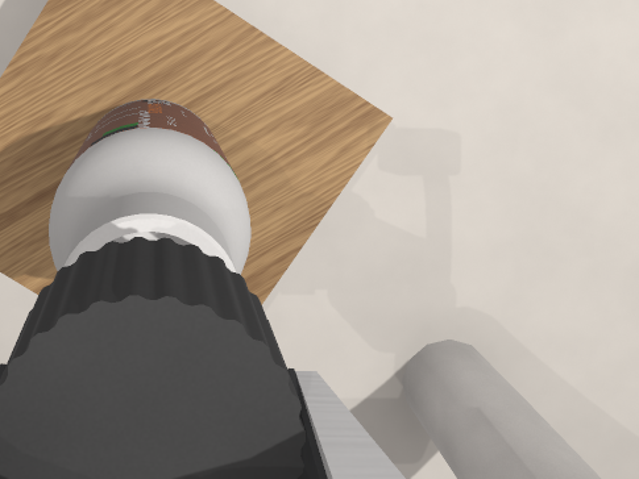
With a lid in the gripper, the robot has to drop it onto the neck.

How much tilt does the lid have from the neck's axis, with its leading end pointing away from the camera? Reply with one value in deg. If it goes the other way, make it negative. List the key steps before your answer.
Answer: Leading end at (147, 358)
20 mm back along its center line: (146, 425)
If it were straight, that would be at (146, 425)
The difference has a component of 0.3 px away from the camera
At about 5.0 px/mm, that's 0.3 / 5.0 = 0.1 mm
Its rear end leans asin(0.1 / 20) = 0° that way
Final answer: 0
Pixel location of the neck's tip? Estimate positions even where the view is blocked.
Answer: (148, 305)
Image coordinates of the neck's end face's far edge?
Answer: (147, 389)
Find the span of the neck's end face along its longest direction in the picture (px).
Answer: 180 px
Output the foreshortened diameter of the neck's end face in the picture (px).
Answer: 169 px
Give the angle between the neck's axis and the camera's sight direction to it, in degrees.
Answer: 29 degrees
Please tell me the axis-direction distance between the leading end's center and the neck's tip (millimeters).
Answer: 22.3 mm
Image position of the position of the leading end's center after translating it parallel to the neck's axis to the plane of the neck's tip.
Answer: (148, 305)
